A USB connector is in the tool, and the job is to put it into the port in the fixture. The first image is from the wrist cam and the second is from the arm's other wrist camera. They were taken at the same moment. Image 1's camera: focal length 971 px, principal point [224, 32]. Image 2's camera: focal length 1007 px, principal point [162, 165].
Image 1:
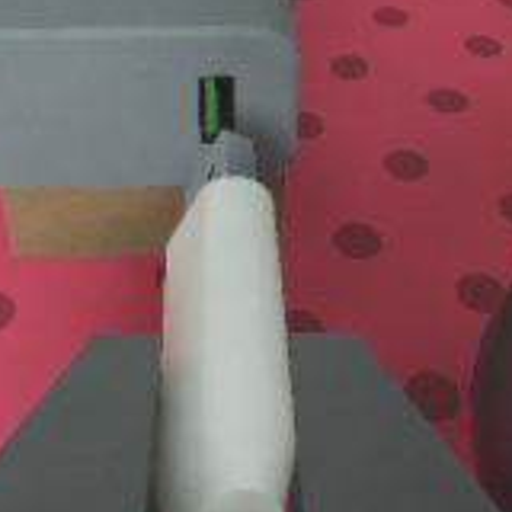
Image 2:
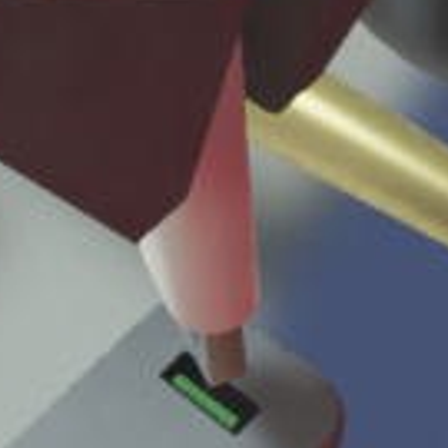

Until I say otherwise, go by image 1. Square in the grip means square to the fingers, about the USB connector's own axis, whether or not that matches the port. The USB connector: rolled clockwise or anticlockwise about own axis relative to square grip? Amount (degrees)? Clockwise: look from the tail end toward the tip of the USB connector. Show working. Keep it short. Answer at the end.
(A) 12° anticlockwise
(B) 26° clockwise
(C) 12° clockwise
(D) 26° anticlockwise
Across its tip, its midline runs from [202, 161] to [232, 173]
Square in the fingers, that would run from [200, 167] to [234, 167]
So it's rolled about 26° clockwise
Answer: B
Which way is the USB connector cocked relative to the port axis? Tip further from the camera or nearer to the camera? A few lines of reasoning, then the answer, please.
If it were straight, the USB connector would be seen about 43° from end-on
It's seen about 37° from end-on
Its tail end leans 43 - 37 = 6° nearer to the camera, so its tip points further from the camera
Answer: further
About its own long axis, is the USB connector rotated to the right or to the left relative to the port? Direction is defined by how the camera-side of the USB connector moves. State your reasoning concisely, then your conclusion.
Across its tip, its midline runs from [202, 161] to [232, 173]
Matched to the port, that would run from [200, 167] to [234, 167]
So it's rolled about 27° to the right
Answer: right
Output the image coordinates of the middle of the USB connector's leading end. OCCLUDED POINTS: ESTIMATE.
[217, 167]
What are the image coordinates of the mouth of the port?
[216, 111]
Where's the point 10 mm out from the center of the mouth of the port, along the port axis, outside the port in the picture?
[217, 159]
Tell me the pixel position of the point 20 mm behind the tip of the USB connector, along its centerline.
[220, 273]
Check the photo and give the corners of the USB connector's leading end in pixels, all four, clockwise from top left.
[222, 127], [253, 139], [213, 205], [183, 194]
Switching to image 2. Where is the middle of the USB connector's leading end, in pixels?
[208, 341]
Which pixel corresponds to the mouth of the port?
[209, 391]
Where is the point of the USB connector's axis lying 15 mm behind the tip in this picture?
[196, 255]
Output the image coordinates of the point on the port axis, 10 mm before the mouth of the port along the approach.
[209, 349]
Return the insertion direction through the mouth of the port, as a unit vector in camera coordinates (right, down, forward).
[0.03, 0.66, 0.75]
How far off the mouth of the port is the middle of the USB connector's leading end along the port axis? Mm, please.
11.7 mm
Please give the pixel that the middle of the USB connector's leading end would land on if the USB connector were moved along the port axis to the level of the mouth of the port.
[208, 391]
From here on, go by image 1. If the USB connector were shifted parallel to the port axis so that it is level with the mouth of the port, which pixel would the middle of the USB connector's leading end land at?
[216, 110]
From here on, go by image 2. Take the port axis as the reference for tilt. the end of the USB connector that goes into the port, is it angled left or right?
right
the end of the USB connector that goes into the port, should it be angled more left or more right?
left
